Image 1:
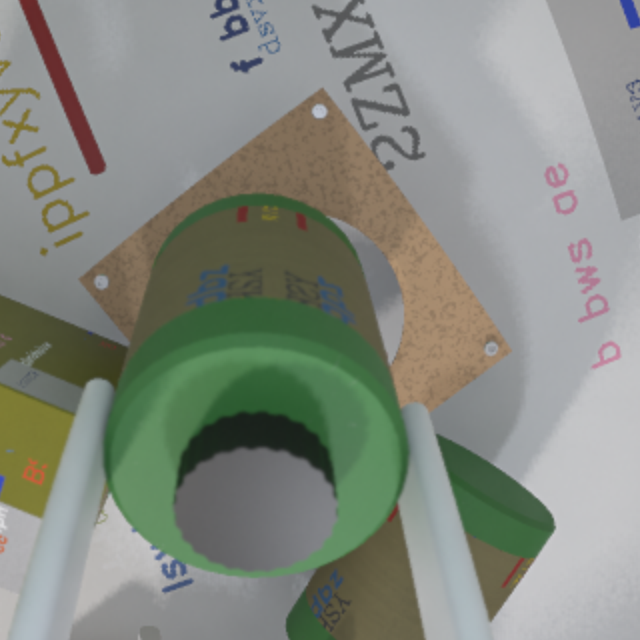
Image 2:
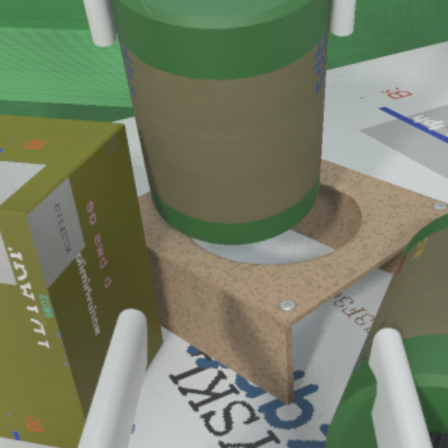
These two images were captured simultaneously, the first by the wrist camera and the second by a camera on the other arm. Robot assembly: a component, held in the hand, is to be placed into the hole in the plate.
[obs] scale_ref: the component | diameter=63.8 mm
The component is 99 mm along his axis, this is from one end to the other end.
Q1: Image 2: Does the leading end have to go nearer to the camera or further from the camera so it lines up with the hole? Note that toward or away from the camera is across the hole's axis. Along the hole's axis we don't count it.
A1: Nearer
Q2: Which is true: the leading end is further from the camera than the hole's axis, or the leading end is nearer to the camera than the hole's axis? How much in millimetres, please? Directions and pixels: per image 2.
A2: Further, 8 mm
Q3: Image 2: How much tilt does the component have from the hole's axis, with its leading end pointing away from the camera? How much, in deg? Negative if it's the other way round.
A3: 17.2
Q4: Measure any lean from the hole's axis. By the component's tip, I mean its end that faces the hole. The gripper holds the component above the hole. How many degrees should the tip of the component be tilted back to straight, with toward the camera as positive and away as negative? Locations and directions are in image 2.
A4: +17.2°
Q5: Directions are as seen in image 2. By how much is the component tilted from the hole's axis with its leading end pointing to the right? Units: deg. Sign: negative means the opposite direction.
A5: -0.9
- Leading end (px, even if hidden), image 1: (257, 293)
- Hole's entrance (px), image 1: (299, 319)
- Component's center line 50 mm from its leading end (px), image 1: (256, 381)
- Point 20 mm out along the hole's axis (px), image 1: (304, 331)
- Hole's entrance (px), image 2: (274, 215)
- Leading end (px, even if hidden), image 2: (235, 185)
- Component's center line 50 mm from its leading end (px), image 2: (227, 70)
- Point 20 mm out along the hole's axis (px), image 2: (272, 165)
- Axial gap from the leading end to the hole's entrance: 9 mm
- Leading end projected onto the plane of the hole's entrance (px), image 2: (237, 207)
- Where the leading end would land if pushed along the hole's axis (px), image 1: (257, 289)
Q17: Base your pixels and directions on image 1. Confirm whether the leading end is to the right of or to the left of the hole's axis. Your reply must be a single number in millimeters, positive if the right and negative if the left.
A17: -13
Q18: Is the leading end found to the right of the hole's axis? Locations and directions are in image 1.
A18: No
